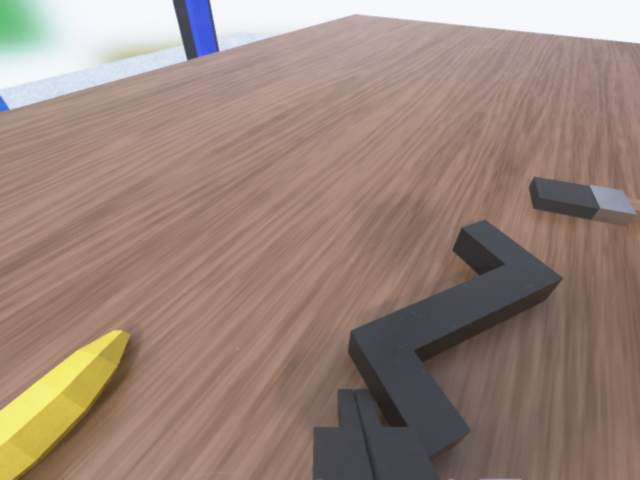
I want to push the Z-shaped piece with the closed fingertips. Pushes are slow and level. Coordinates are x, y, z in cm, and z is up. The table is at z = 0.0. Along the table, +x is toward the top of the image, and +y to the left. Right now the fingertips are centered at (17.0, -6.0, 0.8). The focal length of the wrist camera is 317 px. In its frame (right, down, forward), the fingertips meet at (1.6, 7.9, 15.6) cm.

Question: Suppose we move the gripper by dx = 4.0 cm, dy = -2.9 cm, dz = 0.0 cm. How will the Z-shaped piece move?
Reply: It slides, and turns clockwise by about 10° (seen from above).

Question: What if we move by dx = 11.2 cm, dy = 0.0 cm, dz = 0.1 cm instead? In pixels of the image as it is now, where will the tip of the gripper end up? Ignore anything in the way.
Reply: (341, 242)
